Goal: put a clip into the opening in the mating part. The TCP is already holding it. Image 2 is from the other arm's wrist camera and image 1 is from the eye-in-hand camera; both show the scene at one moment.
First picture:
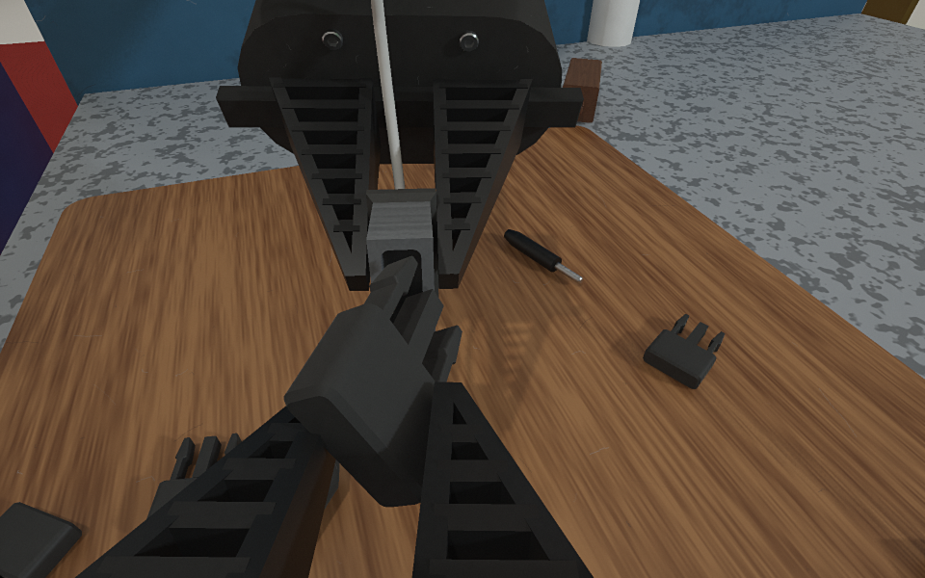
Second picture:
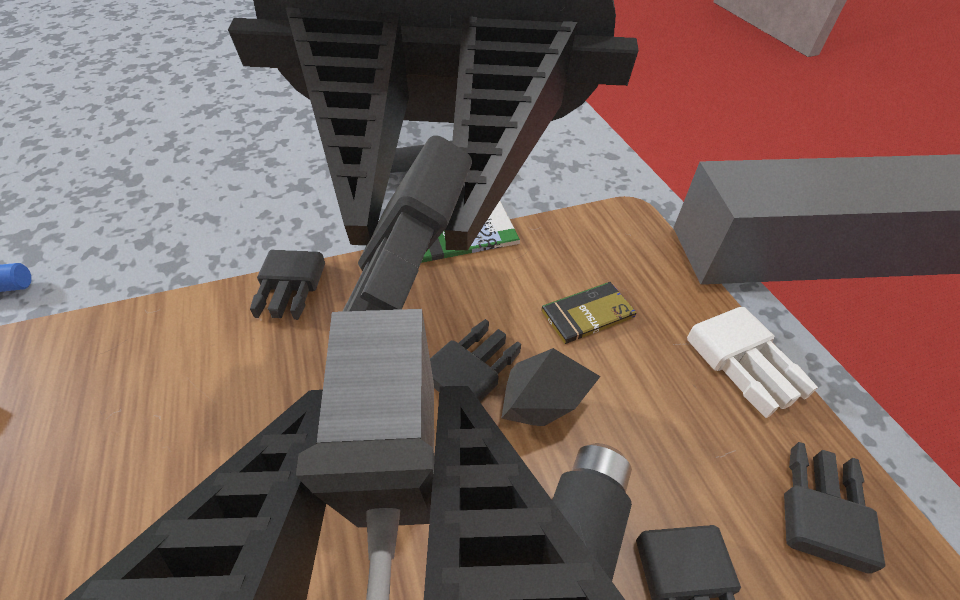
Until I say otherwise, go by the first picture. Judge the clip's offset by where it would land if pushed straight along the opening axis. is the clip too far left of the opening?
no

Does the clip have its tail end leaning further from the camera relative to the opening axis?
Yes

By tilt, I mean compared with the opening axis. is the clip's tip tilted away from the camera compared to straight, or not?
no

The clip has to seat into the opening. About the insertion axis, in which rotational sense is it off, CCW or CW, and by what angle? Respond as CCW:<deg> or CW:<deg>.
CCW:29.0

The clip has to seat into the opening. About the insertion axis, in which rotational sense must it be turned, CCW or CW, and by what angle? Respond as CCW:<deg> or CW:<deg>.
CW:29.0

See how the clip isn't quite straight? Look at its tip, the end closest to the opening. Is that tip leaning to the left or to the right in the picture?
Right

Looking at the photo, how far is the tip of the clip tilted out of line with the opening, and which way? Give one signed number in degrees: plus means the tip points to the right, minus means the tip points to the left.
16.6°

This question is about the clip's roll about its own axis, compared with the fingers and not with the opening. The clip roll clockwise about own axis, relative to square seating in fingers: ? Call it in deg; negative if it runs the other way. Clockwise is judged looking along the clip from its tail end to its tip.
-28.7

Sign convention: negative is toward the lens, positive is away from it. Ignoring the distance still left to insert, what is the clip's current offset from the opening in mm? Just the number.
-3

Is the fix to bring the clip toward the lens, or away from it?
Away from the lens, 3 mm.
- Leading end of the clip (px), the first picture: (425, 300)
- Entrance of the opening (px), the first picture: (404, 300)
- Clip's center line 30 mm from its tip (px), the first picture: (371, 423)
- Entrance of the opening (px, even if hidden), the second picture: (390, 353)
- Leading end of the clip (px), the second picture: (362, 326)
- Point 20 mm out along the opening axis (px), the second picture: (394, 255)
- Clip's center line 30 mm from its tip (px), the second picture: (418, 202)
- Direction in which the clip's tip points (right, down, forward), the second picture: [-0.24, 0.78, -0.58]
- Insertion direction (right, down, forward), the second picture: [0.05, 0.85, -0.52]
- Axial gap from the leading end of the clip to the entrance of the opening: 4 mm
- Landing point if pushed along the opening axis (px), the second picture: (360, 348)
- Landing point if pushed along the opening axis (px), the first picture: (425, 289)

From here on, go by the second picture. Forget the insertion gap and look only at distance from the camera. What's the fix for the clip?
Move it away from the camera.
